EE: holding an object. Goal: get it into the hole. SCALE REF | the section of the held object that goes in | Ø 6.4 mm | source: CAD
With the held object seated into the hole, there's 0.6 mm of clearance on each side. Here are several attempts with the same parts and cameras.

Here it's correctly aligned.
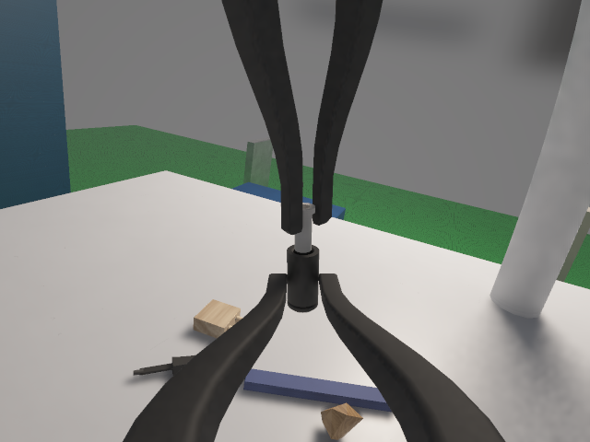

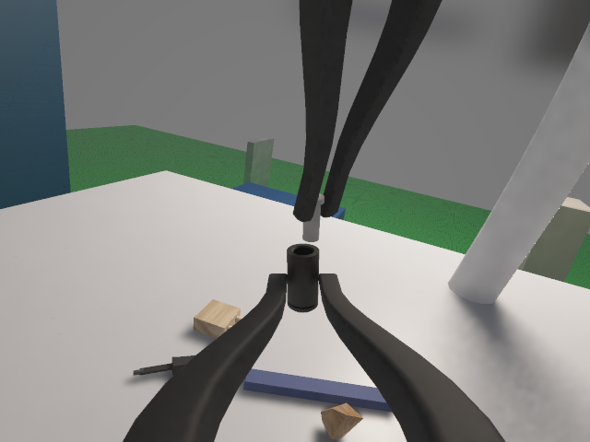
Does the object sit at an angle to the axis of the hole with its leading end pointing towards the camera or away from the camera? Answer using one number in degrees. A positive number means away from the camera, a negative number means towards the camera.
2.4

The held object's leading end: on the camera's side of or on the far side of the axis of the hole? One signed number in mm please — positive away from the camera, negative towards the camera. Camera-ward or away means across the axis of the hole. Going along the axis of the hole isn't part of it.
3.0
